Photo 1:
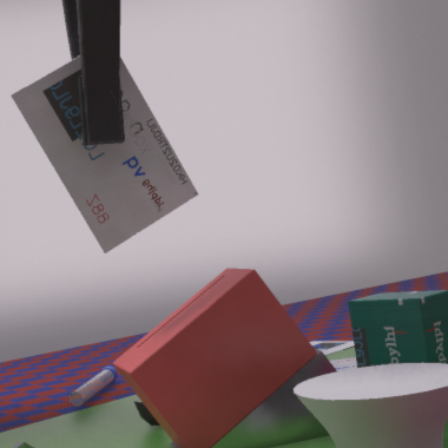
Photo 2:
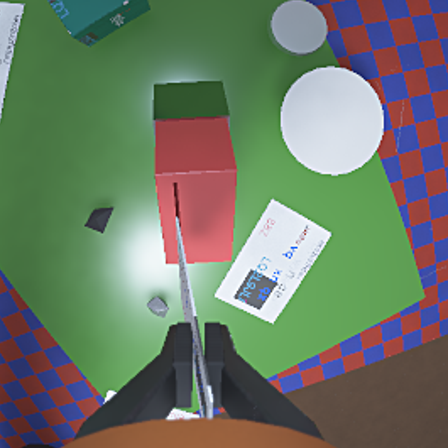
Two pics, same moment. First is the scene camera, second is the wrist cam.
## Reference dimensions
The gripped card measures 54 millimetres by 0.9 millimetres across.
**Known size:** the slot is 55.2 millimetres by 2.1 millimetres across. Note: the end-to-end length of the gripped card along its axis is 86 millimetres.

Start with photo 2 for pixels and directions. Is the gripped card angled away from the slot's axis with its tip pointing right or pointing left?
Left
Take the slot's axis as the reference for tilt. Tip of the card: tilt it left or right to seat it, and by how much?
Right by 6°
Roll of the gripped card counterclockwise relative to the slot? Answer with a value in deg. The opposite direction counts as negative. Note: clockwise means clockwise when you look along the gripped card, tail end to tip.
-1
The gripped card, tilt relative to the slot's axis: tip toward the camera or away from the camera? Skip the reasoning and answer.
Away
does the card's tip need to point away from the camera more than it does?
no
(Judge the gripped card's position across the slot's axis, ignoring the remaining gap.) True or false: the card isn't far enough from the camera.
True
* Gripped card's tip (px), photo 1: (152, 223)
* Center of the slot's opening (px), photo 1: (181, 310)
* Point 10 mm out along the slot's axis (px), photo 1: (168, 294)
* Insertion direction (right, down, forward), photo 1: [0.60, 0.79, 0.10]
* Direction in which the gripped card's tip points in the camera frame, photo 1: [0.49, 0.86, 0.17]
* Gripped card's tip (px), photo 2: (179, 261)
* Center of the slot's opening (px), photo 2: (178, 219)
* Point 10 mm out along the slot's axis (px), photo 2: (178, 232)
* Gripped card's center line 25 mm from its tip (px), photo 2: (186, 302)
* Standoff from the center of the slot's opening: 41.6 mm
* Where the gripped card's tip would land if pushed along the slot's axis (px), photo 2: (177, 200)
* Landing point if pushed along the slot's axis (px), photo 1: (204, 292)
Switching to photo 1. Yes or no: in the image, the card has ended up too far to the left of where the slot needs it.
No
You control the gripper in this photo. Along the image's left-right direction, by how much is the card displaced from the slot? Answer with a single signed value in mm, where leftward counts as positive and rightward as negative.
-14.2 mm
